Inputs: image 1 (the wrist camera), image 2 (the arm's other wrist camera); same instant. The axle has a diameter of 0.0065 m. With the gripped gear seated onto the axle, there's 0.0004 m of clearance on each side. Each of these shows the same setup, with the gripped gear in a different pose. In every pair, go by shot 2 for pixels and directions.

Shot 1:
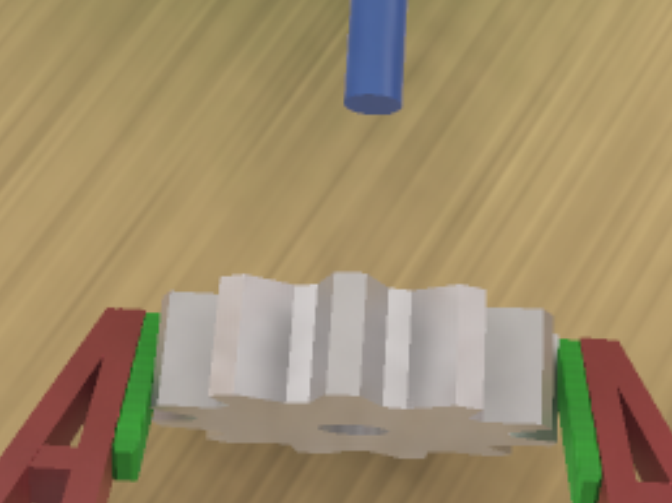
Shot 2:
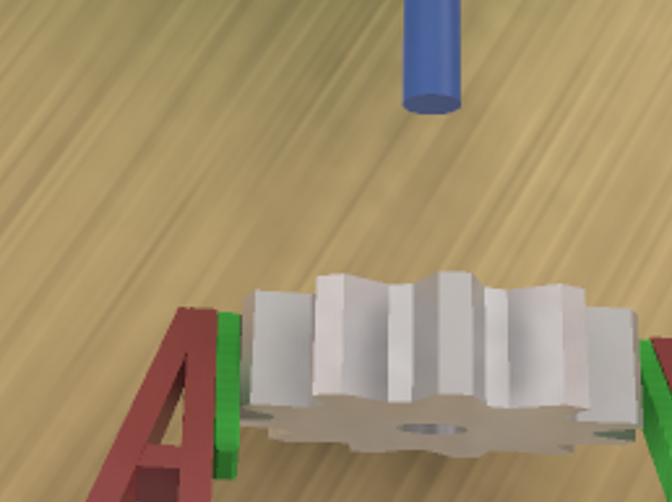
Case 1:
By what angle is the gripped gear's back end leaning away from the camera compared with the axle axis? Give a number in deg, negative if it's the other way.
0
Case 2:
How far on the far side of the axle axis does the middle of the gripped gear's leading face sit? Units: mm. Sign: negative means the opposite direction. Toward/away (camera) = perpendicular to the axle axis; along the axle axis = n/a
0
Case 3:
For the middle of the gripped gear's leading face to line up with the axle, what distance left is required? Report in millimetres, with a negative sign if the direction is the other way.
0

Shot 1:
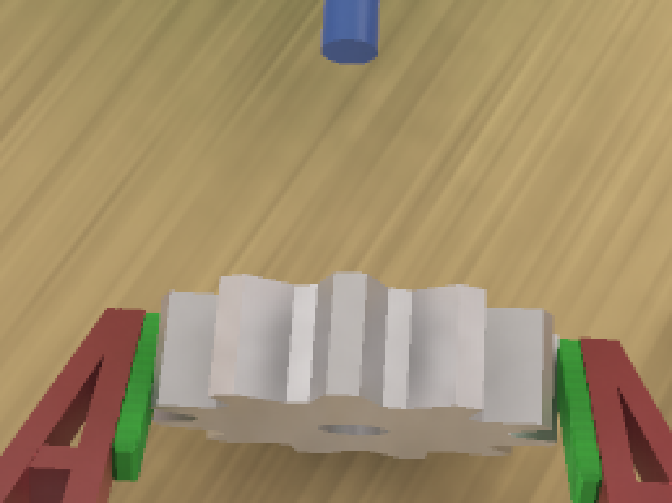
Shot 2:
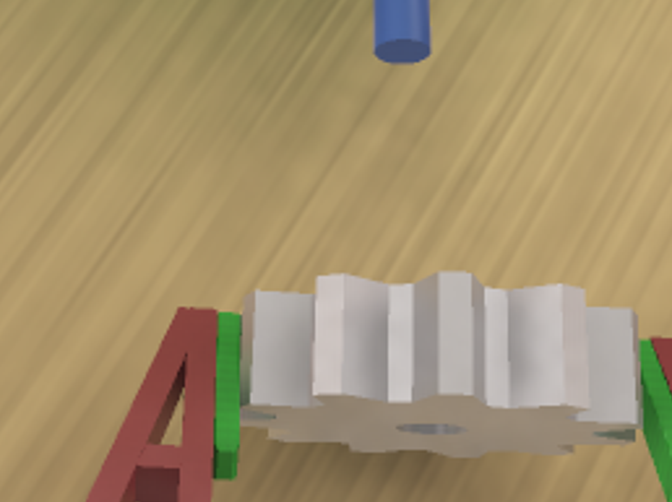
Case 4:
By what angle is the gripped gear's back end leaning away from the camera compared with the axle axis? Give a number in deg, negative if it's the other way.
3
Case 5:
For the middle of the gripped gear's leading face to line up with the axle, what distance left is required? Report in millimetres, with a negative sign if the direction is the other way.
2

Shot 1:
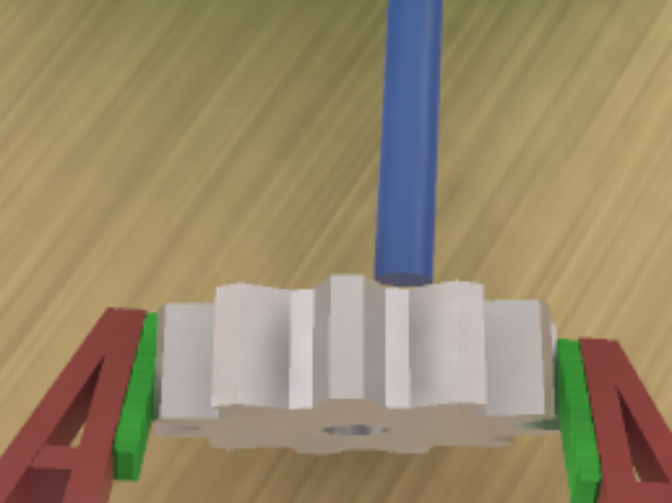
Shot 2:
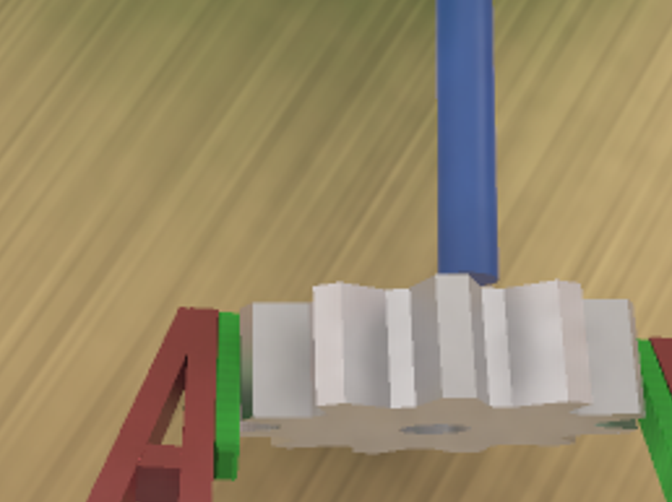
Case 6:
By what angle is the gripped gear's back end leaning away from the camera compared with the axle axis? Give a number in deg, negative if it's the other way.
1
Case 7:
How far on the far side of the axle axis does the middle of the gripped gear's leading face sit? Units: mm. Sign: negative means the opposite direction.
-4
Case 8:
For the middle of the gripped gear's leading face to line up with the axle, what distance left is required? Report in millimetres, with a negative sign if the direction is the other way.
-4

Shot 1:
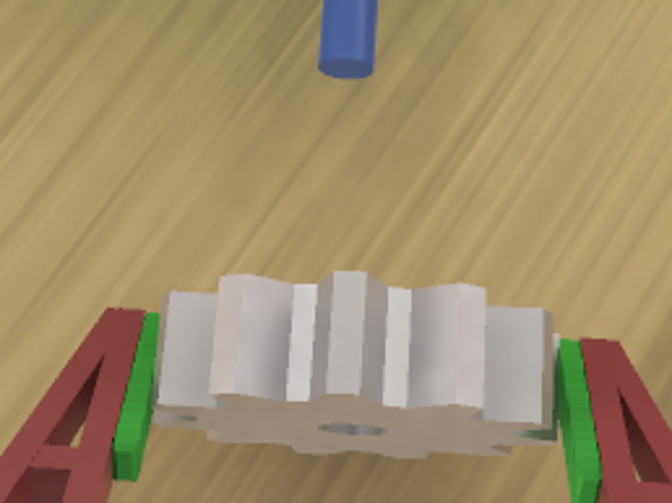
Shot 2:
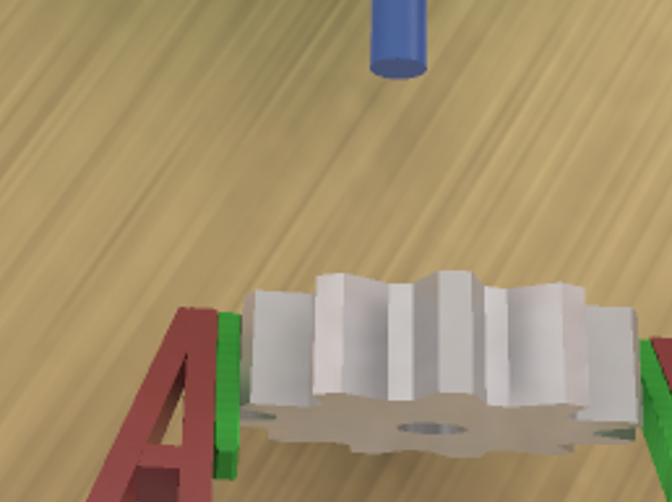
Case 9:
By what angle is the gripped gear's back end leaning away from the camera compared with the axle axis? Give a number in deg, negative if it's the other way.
0
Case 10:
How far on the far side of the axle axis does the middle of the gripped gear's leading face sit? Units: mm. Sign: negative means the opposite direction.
-3
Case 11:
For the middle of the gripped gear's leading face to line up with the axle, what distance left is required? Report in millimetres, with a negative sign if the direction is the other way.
4

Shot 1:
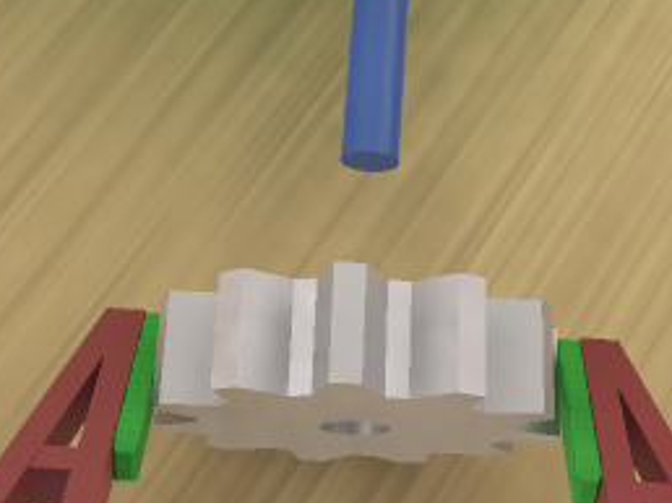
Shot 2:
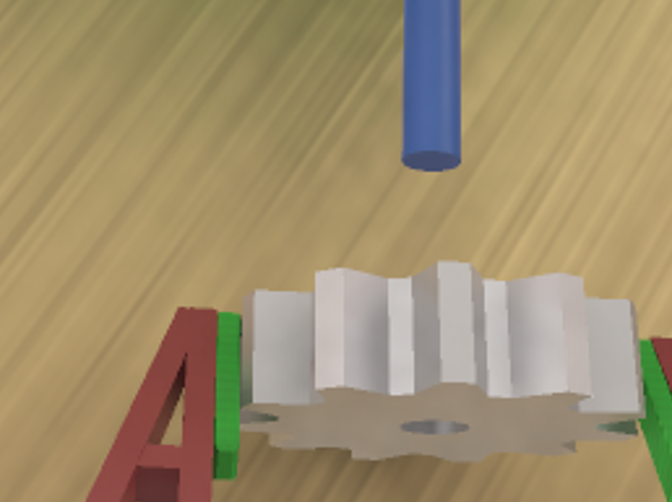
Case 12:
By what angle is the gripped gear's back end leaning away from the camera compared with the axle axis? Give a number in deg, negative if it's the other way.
-1
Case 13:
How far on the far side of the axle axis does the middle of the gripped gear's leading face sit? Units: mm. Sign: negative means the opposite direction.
0
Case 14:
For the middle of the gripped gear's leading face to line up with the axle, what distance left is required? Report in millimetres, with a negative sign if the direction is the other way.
0
